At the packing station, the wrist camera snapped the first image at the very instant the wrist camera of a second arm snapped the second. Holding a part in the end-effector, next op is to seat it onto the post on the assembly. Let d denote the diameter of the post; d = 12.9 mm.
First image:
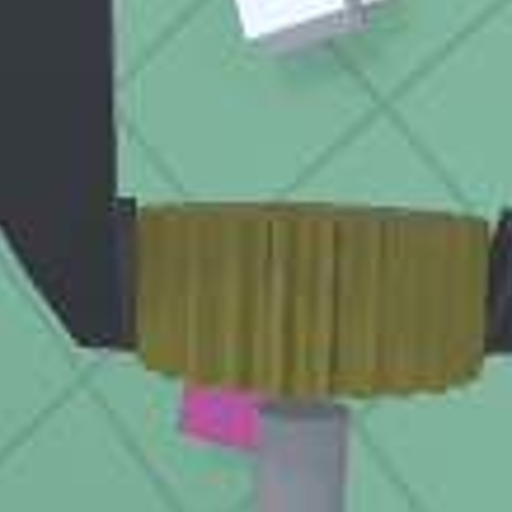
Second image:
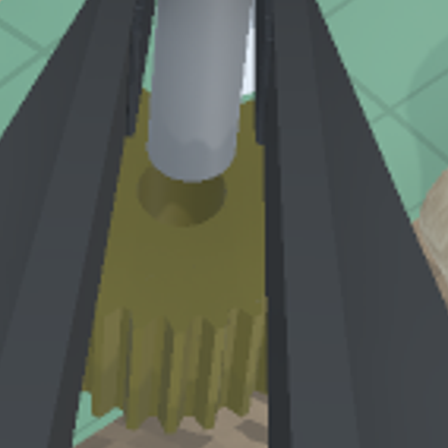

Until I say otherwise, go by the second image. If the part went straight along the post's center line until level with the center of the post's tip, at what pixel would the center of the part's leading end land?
(185, 153)

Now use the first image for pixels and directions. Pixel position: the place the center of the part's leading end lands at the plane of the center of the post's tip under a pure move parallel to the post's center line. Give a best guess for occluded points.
(307, 411)

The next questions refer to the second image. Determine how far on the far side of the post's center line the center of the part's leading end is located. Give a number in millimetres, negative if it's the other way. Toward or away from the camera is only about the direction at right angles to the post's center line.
-1.3

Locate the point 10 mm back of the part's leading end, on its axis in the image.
(177, 239)

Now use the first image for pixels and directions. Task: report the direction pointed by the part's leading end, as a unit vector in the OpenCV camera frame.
[0.00, 0.95, 0.31]

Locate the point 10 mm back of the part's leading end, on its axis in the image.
(311, 284)

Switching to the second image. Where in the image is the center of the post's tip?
(191, 146)

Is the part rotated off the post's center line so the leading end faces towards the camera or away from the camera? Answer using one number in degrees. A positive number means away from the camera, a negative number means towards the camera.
0

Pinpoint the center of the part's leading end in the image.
(182, 189)

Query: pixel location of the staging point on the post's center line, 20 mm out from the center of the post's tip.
(182, 246)

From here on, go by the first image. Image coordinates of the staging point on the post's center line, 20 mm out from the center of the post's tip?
(307, 260)

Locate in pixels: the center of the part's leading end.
(309, 359)

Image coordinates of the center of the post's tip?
(302, 408)

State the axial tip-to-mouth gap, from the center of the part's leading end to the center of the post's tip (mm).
7.0
